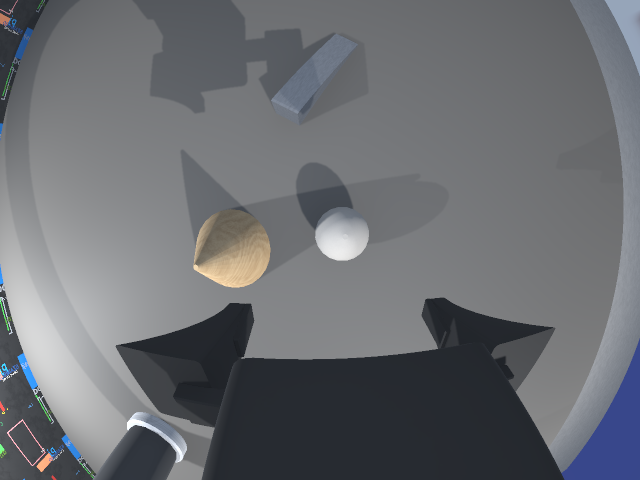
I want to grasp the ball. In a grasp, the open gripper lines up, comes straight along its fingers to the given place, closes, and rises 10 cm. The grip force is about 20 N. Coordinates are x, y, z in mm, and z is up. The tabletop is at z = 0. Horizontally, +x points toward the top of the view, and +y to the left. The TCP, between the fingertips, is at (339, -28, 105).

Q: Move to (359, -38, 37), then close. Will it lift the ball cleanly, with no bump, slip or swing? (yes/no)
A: no

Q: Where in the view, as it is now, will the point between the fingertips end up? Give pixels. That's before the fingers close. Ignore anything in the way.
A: (346, 243)

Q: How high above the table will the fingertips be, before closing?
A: 37 mm

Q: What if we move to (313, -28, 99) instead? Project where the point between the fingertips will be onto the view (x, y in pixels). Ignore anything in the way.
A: (337, 357)

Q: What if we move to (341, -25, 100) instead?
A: (331, 304)

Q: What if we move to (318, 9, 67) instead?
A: (268, 320)

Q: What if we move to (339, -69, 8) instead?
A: (379, 262)

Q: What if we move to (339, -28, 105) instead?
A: (340, 312)

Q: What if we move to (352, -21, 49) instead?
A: (319, 256)

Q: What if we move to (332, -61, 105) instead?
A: (415, 323)

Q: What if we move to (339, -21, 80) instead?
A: (322, 293)
